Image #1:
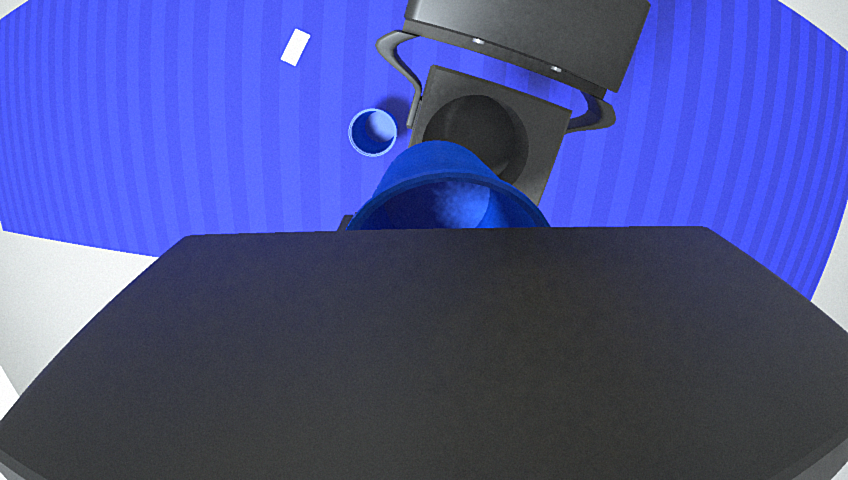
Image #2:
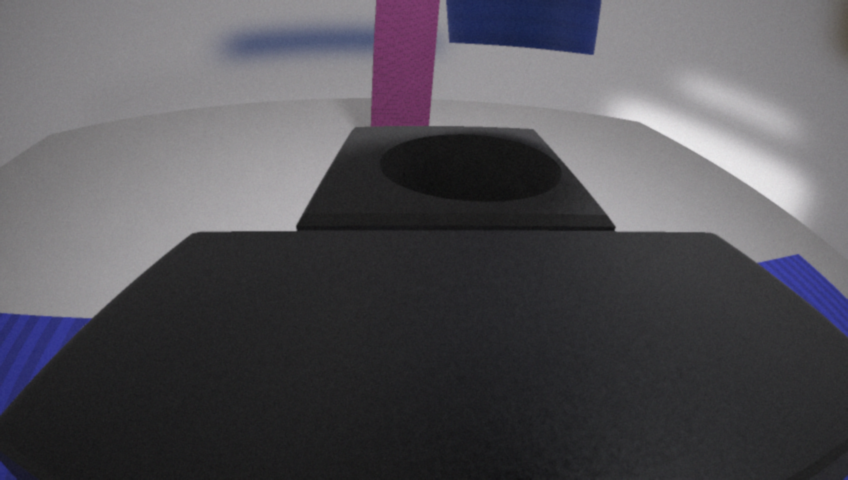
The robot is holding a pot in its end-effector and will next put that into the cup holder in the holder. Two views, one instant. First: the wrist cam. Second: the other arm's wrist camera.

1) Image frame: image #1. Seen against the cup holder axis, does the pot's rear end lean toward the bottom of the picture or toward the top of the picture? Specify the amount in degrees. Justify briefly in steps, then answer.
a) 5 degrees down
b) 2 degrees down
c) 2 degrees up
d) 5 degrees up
Leading end at (436, 195)
20 mm back along its center line: (439, 217)
If it were straight, that would be at (440, 215)
The difference has a component of 2.2 px toward the bottom of the picture
At about 3.06 px/mm, that's 2.2 / 3.06 = 0.7 mm
Its rear end leans asin(0.7 / 20) = 2° that way, so its leading end points toward the top of the picture
So: b
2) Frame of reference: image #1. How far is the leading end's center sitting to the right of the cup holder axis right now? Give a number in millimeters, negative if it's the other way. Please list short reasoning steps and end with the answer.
Leading end at (436, 195), cup holder at (476, 149)
Gap along the axis ≈ 28.5 mm
Pushed straight in, it lands at (432, 174)
Its miss has a component of 42.8 px left
Scale that way ≈ 2.36 px/mm
Offset = 42.8 / 2.36 = 18.1 mm
So: -18.1
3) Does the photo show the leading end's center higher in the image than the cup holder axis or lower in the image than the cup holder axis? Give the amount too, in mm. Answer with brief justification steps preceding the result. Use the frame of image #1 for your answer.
Leading end at (436, 195), cup holder at (476, 149)
Gap along the axis ≈ 28.5 mm
Pushed straight in, it lands at (432, 174)
Its miss has a component of 25.9 px toward the bottom of the picture
Scale that way ≈ 2.3 px/mm
Offset = 25.9 / 2.3 = 11.3 mm
So: 11.3 mm lower
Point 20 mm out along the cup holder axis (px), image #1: (484, 159)
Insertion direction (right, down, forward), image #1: [-0.02, -0.42, 0.91]
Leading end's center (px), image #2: (521, 46)
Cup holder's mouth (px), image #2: (471, 160)
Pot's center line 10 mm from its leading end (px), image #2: (522, 11)
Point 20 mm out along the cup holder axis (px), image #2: (475, 82)
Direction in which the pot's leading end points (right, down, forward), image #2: [0.00, 0.86, 0.51]
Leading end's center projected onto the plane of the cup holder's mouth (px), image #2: (514, 142)
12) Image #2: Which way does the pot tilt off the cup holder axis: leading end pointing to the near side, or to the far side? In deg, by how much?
2 degrees to the near side
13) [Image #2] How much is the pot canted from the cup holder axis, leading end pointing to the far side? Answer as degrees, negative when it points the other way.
-2
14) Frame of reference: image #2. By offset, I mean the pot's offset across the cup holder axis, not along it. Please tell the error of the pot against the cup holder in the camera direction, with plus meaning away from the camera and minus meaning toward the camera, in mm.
+18.2 mm
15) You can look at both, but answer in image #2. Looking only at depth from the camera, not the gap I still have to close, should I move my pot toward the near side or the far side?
Toward the near side.
